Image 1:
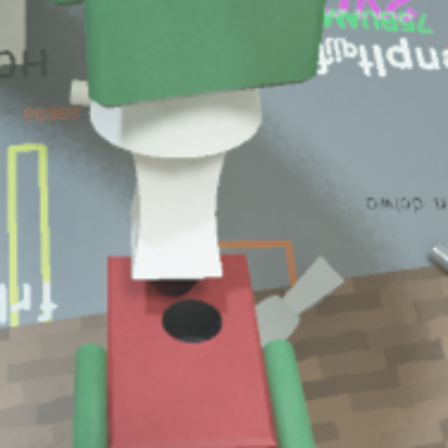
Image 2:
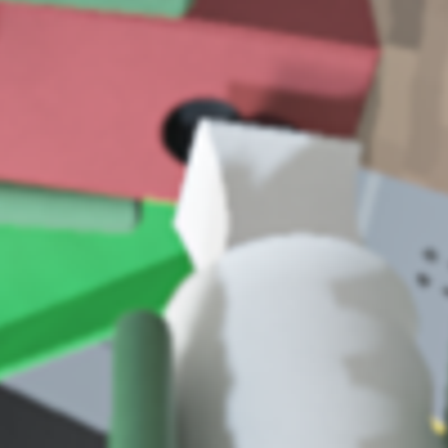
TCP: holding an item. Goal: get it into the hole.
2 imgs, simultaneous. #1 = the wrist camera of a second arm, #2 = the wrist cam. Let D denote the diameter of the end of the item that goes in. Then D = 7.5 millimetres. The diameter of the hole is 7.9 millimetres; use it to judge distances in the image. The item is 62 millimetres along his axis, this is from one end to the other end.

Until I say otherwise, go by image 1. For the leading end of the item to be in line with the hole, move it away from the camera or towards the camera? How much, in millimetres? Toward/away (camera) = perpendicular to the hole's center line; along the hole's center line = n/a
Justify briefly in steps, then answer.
Image 1: tip at [173, 283], hole at [192, 320]
Image 2: tip at [261, 136], hole at [203, 133]
Let g be the gap along the axis, d the offset away from image 1's camera, and s the offset to the right in image 1
s ≈ -2.6 mm
In image 1 it looks 4.8 mm out along the axis: 0.7 g + 0.71 d + 0.01 s = 4.8
In image 2 it looks 5.0 mm across the axis (right is positive): 0.94 d - 0.33 s = 5.0
Solving: g = 2.4 mm, d = 4.4 mm
Answer: 4.4 mm towards
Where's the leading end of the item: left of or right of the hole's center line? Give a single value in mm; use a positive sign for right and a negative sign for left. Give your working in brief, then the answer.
Tip at [173, 283], hole at [192, 320]
Gap along the axis ≈ 2.4 mm
Pushed straight in, it lands at [173, 296]
Its miss has a component of 20.0 px left
Scale that way ≈ 7.57 px/mm
Offset = 20.0 / 7.57 = 2.6 mm
Answer: -2.6
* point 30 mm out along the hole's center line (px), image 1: [201, 127]
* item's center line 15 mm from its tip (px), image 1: [175, 191]
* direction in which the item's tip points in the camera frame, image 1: [0.03, 0.72, 0.69]
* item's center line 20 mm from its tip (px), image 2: [283, 282]
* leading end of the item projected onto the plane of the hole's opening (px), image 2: [259, 121]
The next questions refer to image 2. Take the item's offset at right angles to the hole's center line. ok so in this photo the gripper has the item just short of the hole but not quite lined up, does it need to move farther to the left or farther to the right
farther to the left
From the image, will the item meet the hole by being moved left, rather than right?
Yes
